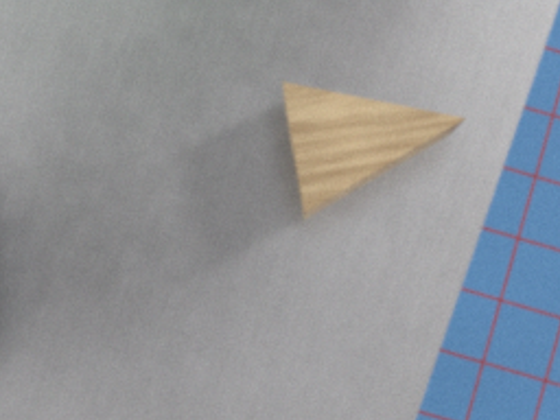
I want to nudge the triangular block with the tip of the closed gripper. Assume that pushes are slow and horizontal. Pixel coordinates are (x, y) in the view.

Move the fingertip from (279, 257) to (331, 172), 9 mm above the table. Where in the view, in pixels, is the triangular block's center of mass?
(348, 145)

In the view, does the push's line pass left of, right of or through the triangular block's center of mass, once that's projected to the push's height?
Through it

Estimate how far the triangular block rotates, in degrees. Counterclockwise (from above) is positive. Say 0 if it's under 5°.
0
